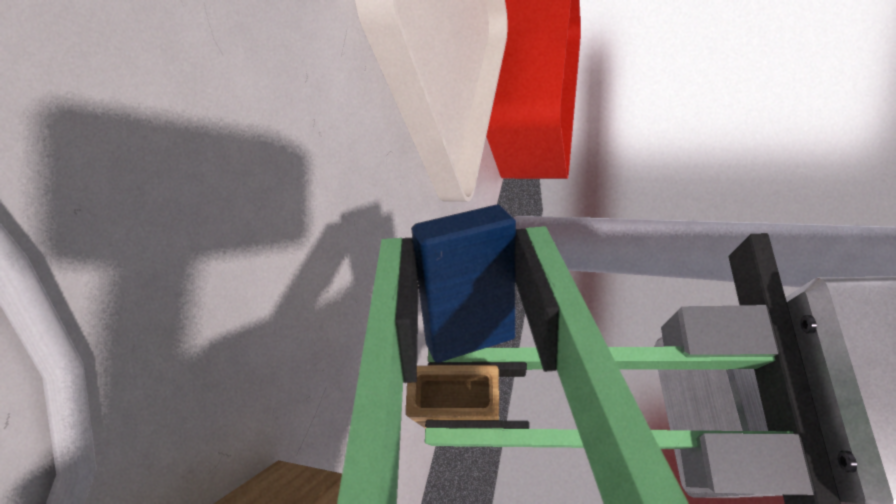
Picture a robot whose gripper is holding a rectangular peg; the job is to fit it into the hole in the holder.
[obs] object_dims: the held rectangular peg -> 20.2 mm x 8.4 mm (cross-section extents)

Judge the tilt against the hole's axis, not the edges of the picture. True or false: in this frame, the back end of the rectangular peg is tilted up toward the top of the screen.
True
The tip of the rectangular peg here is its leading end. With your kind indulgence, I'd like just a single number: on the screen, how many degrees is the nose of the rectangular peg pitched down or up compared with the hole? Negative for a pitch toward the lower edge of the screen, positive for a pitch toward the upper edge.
-33°
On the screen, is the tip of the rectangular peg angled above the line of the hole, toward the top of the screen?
No
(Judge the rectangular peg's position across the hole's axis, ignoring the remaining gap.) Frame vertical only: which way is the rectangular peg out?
Toward the top
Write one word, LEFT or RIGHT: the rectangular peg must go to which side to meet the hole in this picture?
LEFT
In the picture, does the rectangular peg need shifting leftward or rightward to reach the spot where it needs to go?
It needs shifting leftward.
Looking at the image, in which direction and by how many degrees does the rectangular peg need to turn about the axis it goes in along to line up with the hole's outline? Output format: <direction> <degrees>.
clockwise 24
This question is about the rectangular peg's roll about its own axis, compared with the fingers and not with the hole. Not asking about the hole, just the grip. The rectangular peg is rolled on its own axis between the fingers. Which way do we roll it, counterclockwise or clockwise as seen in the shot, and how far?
Clockwise, 17°
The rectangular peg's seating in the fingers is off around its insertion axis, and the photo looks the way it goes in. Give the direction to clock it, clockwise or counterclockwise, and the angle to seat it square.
clockwise, 17°
